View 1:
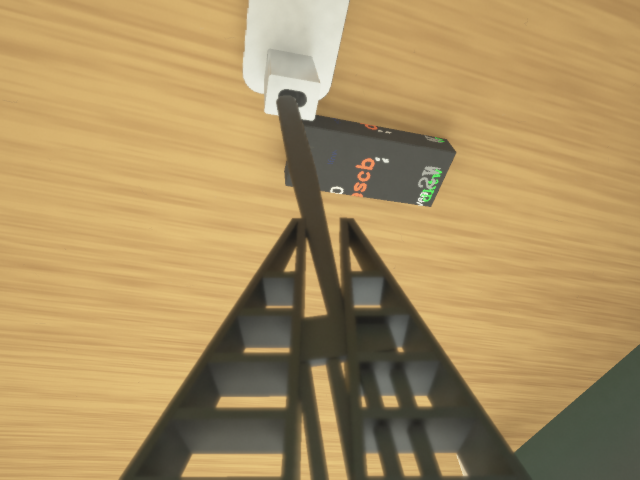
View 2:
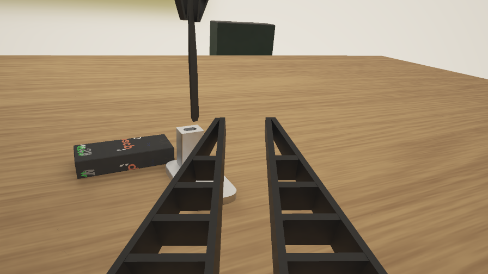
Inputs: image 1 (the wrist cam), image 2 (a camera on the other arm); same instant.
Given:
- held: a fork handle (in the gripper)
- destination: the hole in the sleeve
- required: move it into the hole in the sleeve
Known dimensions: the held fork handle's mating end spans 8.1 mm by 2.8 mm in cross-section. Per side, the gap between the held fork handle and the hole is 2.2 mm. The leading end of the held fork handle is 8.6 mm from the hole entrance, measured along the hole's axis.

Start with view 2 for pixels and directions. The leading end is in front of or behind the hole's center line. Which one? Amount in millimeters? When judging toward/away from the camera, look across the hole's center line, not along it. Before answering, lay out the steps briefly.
View 2: leading end at (195, 121), hole at (190, 129)
View 1: leading end at (285, 97), hole at (292, 98)
Let g be the gap along the axis, d the offset away from view 2's camera, and s the offset to the right in view 2
s ≈ 4.7 mm
In view 2 it looks 7.4 mm out along the axis: 0.92 g + 0.38 d = 7.4
In view 1 it looks -2.8 mm across the axis (right is positive): -0.63 d - 0.78 s = -2.8
Solving: g = 8.6 mm, d = -1.4 mm
Answer: in front, 1.4 mm

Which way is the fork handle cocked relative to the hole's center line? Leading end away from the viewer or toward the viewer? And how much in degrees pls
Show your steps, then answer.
If it were straight, the fork handle would be seen about 69° from end-on
It's seen about 68° from end-on
Its rear end leans 69 - 68 = 1° toward the viewer, so its leading end points away from the viewer
Answer: away, 1°

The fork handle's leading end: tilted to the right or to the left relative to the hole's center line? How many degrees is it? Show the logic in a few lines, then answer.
Leading end at (195, 121)
50 mm back along its center line: (193, 67)
If it were straight, that would be at (195, 66)
The difference has a component of 2.5 px to the left
At about 1.18 px/mm, that's 2.5 / 1.18 = 2.1 mm
Its rear end leans asin(2.1 / 50) = 2° that way, so its leading end points to the right
Answer: right, 2°

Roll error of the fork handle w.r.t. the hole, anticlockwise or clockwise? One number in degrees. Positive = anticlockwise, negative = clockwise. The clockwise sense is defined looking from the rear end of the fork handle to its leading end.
13
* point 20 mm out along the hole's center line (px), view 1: (295, 117)
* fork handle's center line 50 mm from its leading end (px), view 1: (299, 158)
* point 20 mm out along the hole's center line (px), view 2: (190, 108)
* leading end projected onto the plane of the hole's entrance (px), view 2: (195, 129)
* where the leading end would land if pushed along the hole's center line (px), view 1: (284, 90)

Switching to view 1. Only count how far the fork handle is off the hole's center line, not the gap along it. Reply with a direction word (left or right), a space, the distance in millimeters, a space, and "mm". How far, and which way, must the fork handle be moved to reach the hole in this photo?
right 2.9 mm
